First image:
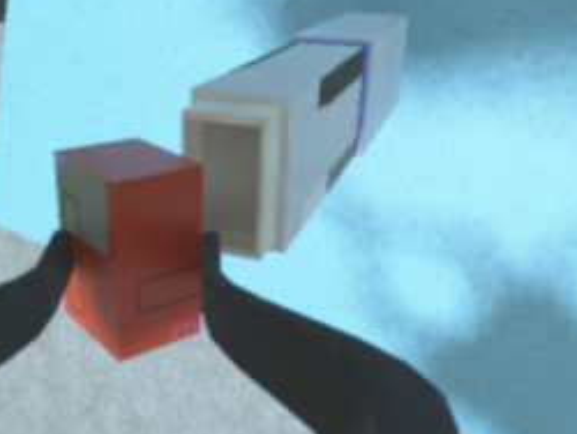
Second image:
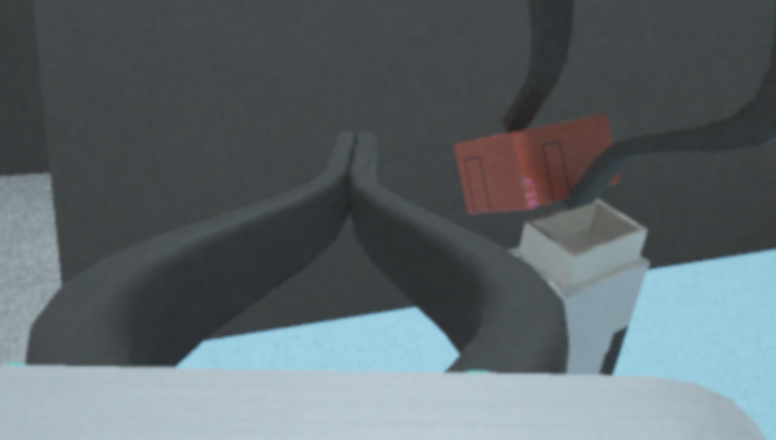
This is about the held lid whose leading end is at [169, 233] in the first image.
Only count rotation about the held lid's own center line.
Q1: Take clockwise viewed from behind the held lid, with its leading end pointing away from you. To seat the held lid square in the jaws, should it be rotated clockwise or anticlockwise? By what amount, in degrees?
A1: 0 degrees
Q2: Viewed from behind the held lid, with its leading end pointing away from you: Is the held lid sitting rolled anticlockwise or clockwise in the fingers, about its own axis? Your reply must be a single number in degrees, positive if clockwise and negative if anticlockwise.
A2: 0
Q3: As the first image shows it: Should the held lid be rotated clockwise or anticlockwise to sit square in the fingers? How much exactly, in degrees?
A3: 0 degrees
